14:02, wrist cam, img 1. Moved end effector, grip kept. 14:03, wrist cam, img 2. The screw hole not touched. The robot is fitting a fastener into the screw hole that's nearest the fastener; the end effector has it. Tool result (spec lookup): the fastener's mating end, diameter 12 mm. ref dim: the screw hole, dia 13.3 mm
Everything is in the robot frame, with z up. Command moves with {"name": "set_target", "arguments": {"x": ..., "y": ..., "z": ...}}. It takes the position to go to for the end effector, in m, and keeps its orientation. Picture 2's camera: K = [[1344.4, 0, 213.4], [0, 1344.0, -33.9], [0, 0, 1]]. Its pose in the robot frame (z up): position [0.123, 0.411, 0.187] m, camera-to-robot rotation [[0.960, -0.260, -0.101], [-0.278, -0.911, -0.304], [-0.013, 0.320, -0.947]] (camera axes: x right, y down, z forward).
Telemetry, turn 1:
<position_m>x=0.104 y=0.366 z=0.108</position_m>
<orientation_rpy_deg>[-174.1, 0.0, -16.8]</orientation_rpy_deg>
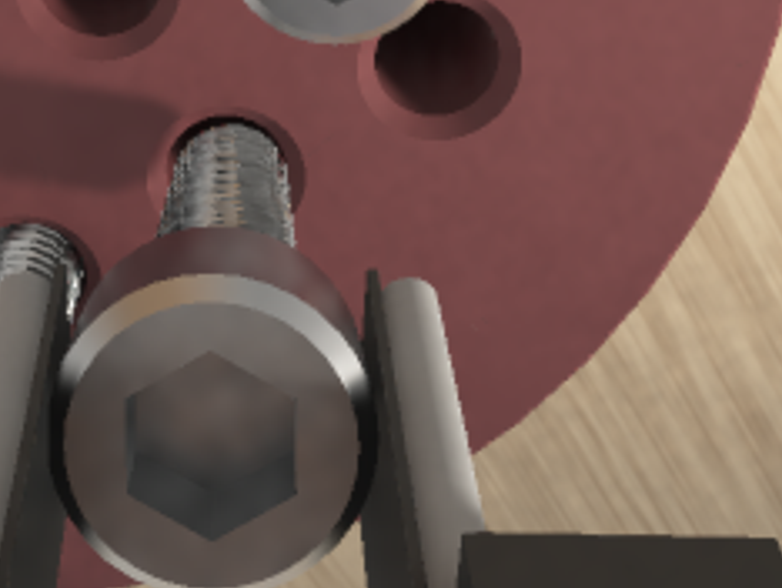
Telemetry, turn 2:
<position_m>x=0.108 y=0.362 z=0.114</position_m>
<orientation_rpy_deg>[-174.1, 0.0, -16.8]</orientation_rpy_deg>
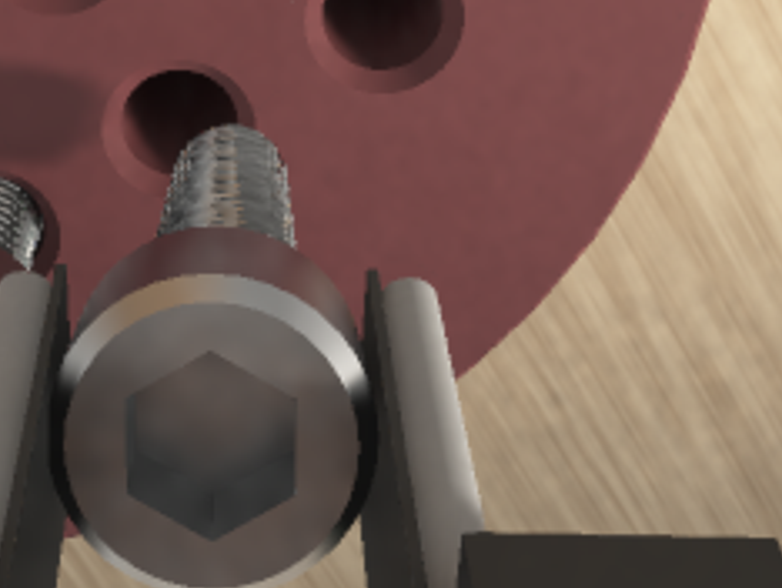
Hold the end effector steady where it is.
{"name": "set_target", "arguments": {"x": 0.108, "y": 0.362, "z": 0.114}}

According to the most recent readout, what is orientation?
[-174.1, 0.0, -16.8]
